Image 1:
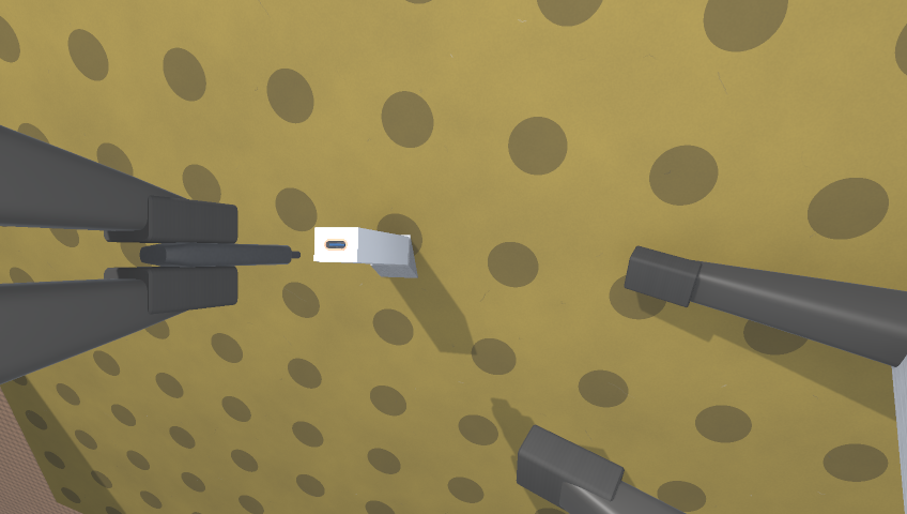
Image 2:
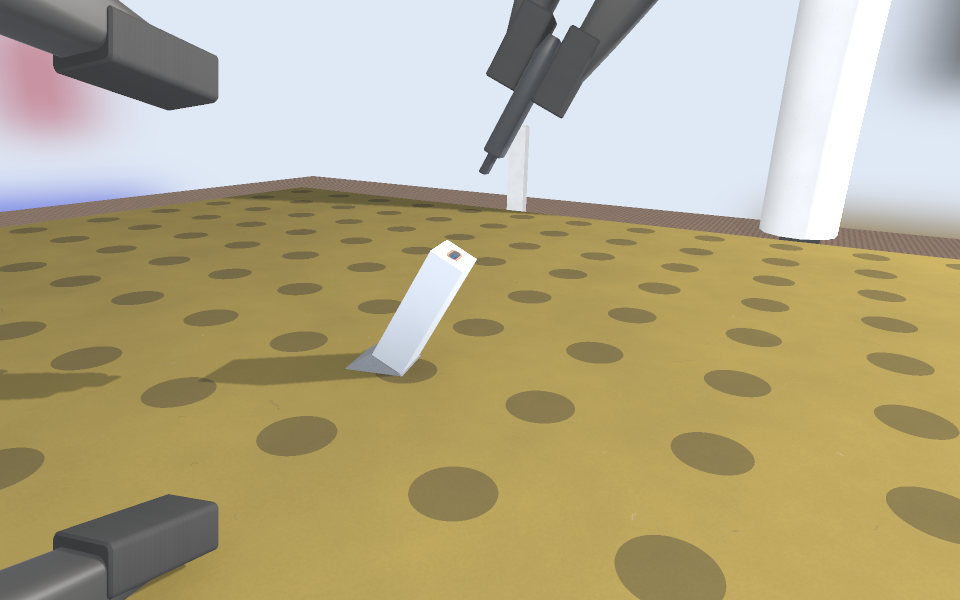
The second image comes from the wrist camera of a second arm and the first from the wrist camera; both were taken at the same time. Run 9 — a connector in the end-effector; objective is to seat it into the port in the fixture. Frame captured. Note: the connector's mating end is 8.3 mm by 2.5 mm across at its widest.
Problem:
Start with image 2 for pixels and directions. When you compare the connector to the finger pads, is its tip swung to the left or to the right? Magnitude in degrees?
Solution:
0°
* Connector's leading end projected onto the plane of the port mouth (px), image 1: [342, 257]
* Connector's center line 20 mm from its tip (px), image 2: [512, 117]
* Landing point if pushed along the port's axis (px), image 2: [440, 249]
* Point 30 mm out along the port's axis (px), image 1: [285, 239]
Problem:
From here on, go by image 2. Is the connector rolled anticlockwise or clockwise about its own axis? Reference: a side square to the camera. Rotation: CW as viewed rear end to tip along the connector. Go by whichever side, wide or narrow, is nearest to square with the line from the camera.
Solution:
Clockwise
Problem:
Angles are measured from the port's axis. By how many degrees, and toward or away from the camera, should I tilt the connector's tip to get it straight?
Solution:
4 degrees, away from the camera.
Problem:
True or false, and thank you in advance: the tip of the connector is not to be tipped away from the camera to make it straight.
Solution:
False
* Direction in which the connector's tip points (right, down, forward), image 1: [0.38, 0.00, 0.92]
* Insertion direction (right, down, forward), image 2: [-0.49, 0.78, 0.38]
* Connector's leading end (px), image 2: [483, 172]
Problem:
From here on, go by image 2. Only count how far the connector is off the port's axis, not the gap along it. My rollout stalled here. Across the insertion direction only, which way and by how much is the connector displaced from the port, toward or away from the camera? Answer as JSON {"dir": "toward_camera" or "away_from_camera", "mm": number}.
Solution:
{"dir": "toward_camera", "mm": 2.4}
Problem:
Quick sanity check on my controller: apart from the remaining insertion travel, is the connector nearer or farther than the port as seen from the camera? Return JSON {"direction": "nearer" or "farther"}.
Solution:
{"direction": "nearer"}
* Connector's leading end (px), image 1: [291, 254]
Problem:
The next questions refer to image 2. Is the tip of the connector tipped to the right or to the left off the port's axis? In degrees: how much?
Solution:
Right, 2°
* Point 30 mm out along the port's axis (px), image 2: [496, 183]
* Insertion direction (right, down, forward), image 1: [0.32, 0.04, 0.95]
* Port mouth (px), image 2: [454, 255]
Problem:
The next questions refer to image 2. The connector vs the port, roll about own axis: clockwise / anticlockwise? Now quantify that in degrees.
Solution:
Anticlockwise, 1°
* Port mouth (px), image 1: [335, 244]
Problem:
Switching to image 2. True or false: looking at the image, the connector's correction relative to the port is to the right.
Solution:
True
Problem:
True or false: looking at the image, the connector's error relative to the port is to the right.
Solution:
False
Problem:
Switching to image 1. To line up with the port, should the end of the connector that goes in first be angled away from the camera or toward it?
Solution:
away
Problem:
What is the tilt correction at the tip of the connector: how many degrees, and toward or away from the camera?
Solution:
4° away from the camera
